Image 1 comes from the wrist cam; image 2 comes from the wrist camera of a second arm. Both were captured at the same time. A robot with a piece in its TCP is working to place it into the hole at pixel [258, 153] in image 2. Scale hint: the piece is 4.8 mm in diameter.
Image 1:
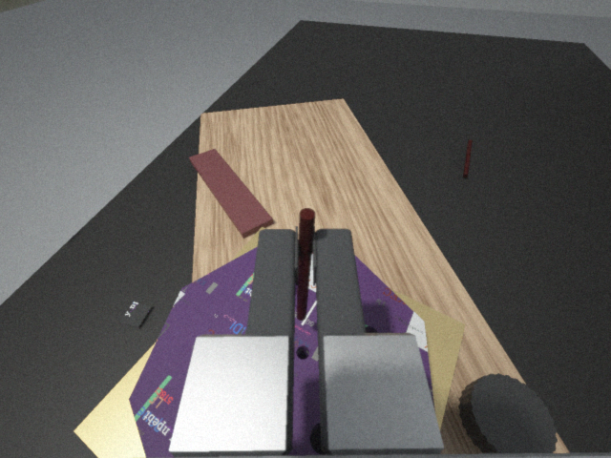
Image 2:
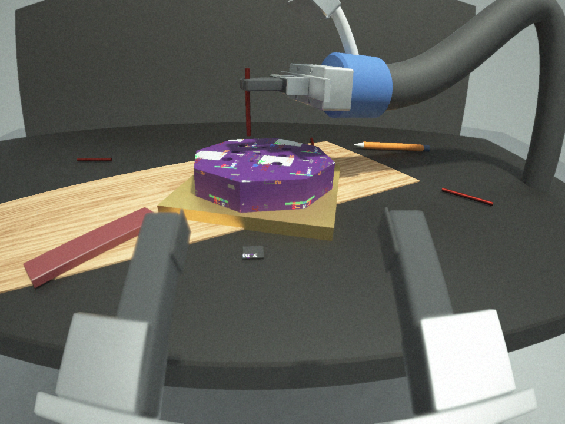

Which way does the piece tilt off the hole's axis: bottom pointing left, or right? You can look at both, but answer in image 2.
Right

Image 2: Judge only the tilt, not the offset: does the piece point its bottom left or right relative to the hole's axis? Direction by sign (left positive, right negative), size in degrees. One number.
-2

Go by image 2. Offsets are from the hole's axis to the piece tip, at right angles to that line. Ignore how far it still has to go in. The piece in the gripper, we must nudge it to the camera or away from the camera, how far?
Away from the camera, 3.3 mm.

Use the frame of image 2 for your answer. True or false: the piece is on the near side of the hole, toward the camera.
True

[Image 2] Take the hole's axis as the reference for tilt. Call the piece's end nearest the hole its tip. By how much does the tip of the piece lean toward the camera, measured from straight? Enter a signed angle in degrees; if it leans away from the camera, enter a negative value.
2°

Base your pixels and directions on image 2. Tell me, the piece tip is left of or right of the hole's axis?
Left
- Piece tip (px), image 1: (301,315)
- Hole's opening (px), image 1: (302,352)
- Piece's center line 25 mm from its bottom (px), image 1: (302,289)
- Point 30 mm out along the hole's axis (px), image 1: (302,330)
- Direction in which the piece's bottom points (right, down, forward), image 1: [-0.04, 0.66, 0.75]
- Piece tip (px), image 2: (248,135)
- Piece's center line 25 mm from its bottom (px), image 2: (248,112)
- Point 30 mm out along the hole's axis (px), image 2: (258,126)
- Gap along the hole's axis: 20.5 mm
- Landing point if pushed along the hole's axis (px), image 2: (248,154)
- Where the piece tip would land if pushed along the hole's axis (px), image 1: (301,331)

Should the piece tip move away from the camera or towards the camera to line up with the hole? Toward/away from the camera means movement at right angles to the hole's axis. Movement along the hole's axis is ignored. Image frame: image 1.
Towards
